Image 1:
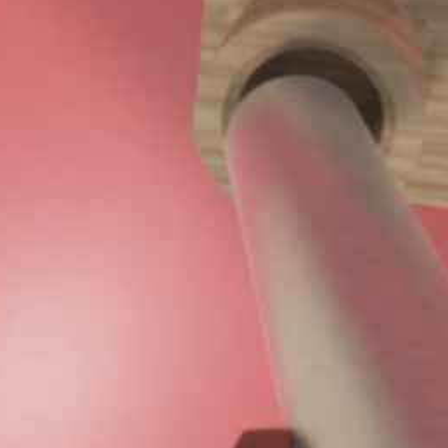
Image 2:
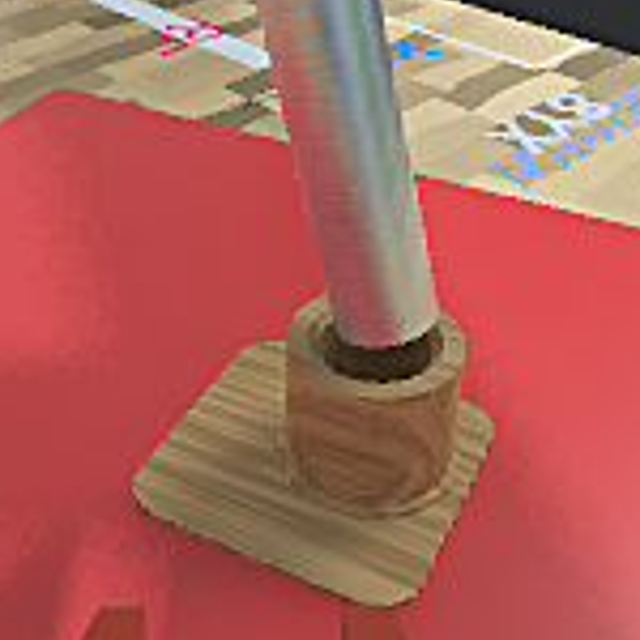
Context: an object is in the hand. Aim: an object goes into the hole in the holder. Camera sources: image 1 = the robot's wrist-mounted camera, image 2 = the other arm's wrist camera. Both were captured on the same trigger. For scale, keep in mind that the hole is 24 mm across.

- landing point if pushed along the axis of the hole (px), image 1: (298, 128)
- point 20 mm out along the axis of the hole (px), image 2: (381, 259)
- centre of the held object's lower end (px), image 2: (386, 316)
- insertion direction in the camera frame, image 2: [0.01, 0.85, 0.53]

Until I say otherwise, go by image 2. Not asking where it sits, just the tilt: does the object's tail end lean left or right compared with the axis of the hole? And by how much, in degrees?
left, 14°

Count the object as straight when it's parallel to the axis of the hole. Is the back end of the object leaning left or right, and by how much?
Left, 14°
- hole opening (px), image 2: (375, 338)
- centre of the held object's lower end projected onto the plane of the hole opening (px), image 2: (384, 337)
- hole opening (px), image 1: (308, 122)
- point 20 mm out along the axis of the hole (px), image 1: (294, 172)
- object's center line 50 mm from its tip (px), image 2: (337, 92)

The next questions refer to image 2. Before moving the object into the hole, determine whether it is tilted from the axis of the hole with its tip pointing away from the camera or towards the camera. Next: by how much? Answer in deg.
towards, 4°

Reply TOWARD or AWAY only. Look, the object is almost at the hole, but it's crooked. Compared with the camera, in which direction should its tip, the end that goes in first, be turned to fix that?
AWAY
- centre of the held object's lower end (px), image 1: (294, 141)
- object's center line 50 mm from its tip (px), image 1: (355, 301)
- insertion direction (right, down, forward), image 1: [0.01, -0.26, 0.97]
